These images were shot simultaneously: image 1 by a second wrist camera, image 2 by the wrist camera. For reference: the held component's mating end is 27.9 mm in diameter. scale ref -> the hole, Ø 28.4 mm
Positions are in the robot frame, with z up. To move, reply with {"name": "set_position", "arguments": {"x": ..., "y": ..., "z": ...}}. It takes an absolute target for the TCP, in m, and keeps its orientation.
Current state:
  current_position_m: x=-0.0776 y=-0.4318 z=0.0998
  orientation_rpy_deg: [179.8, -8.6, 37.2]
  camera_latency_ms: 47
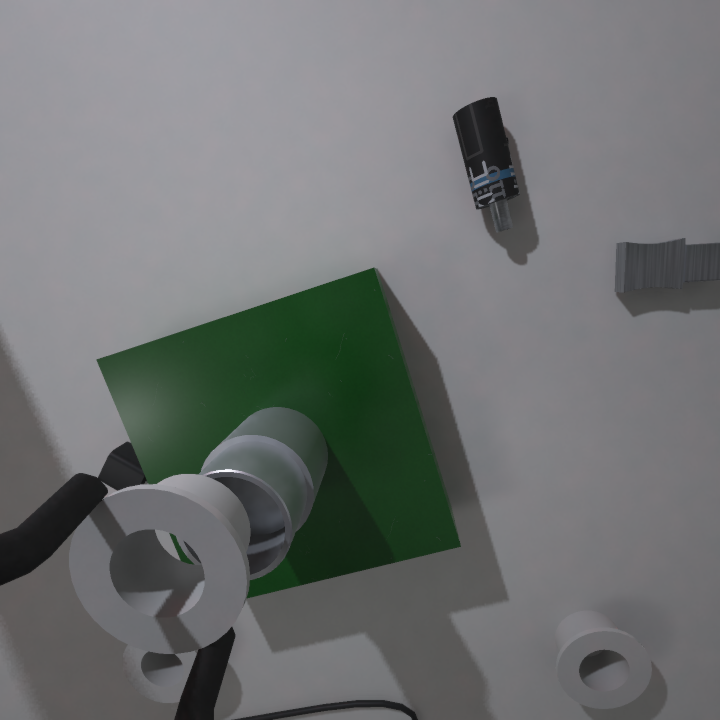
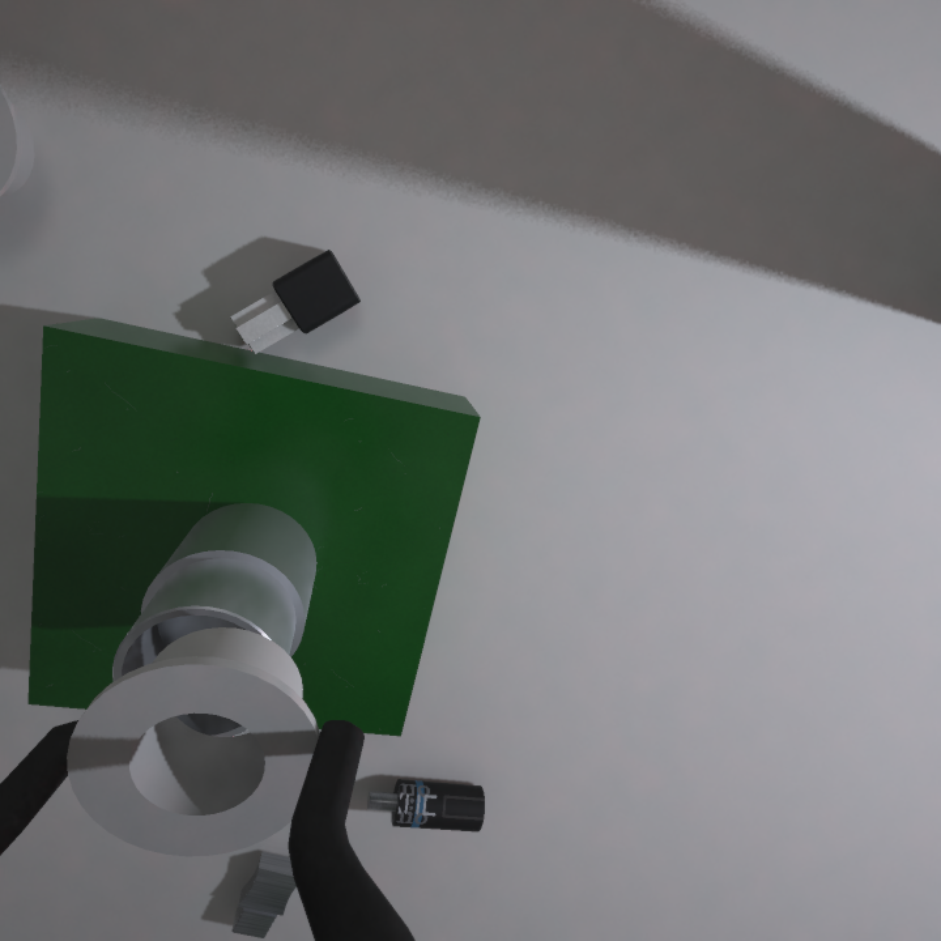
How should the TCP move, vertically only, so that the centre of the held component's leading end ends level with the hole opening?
{"name": "set_position", "arguments": {"x": -0.0776, "y": -0.4318, "z": 0.0912}}
